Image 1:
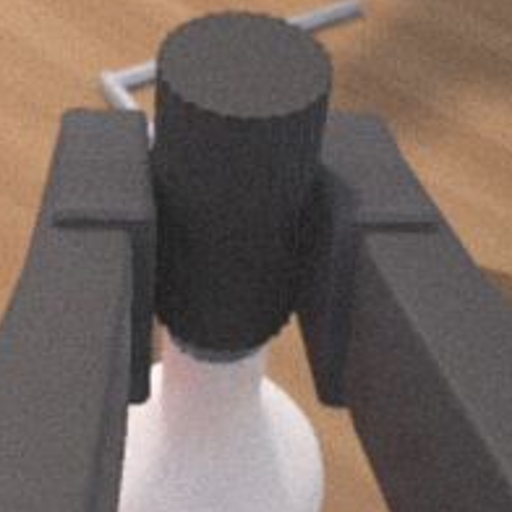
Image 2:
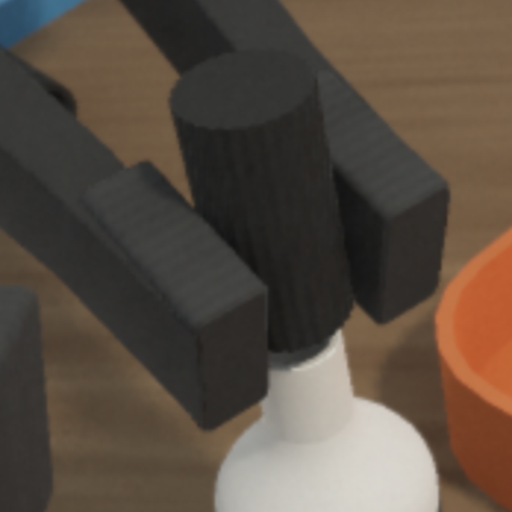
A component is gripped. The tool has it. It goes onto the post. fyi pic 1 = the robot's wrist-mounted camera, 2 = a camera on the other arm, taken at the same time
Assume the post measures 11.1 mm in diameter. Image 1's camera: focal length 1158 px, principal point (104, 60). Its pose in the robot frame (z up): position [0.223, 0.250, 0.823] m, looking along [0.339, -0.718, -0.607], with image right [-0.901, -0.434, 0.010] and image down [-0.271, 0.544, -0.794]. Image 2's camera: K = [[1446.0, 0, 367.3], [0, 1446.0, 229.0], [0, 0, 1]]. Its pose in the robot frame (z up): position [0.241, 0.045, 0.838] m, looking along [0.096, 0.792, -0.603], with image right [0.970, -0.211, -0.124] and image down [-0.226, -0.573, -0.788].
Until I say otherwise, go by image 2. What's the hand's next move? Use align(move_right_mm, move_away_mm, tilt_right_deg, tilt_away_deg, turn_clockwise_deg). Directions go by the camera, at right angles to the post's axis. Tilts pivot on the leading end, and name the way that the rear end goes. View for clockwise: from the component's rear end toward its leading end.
align(0.0, 0.1, 0, 0, 0)
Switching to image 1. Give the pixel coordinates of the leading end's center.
(220, 292)
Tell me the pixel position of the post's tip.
(217, 322)
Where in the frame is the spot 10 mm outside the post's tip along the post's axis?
(224, 256)
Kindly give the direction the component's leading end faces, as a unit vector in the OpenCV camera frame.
[-0.01, 0.79, 0.61]
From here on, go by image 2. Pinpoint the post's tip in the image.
(294, 337)
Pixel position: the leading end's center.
(288, 308)
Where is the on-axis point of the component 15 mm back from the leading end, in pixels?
(266, 203)
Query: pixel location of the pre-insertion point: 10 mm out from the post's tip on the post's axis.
(280, 271)
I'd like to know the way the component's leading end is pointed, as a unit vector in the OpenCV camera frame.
[0.12, 0.79, 0.60]
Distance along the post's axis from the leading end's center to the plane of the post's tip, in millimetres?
4.6 mm
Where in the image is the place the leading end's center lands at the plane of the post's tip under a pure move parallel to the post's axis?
(294, 337)
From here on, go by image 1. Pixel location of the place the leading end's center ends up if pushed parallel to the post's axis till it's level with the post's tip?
(217, 321)
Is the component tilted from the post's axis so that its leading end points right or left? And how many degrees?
0 degrees
